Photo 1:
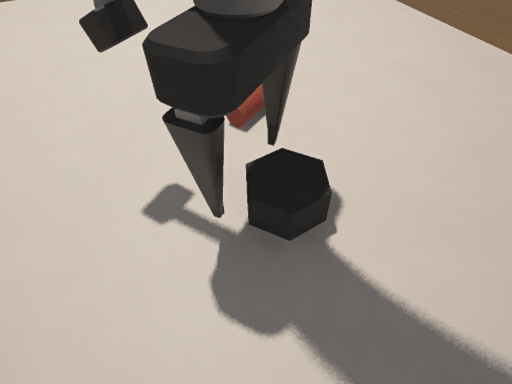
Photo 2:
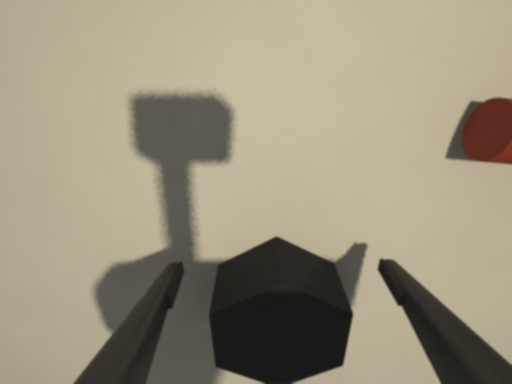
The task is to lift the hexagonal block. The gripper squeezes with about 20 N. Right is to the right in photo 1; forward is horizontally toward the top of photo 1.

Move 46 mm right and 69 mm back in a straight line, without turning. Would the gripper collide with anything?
Yes.
